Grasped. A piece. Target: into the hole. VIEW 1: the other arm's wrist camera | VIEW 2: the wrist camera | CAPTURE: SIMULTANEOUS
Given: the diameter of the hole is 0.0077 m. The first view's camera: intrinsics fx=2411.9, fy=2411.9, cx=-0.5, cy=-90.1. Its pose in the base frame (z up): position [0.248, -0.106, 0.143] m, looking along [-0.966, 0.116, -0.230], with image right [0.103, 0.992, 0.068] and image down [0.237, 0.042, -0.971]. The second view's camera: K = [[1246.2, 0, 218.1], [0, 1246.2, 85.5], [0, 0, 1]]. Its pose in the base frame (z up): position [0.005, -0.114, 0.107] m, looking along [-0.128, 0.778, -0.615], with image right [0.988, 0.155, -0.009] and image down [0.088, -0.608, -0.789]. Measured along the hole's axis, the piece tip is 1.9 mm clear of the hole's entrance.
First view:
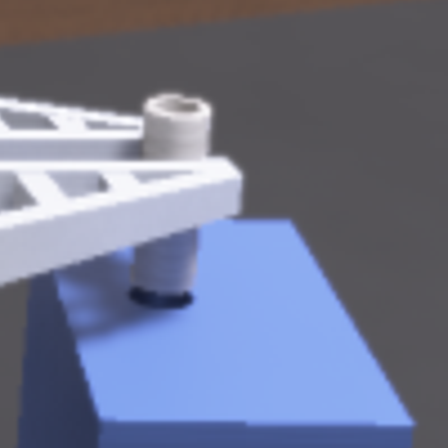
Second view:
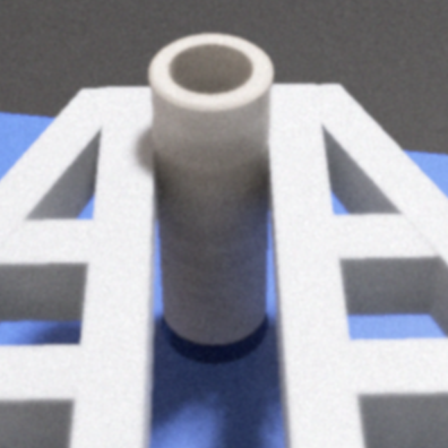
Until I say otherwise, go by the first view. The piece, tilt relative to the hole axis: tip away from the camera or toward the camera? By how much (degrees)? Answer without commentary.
0 degrees
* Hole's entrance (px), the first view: [161, 296]
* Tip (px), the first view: [162, 280]
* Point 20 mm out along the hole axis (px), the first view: [175, 129]
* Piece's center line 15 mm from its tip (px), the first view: [173, 155]
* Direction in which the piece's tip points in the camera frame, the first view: [-0.07, 0.97, 0.23]
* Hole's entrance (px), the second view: [214, 321]
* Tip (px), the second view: [214, 303]
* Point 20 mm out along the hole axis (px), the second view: [211, 104]
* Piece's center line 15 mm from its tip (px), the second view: [211, 141]
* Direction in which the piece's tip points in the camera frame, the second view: [0.01, 0.79, 0.61]
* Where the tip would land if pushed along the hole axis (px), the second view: [214, 321]
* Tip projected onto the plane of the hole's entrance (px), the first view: [161, 296]

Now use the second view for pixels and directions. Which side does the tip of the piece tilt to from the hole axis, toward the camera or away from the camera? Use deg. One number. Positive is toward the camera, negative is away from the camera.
0
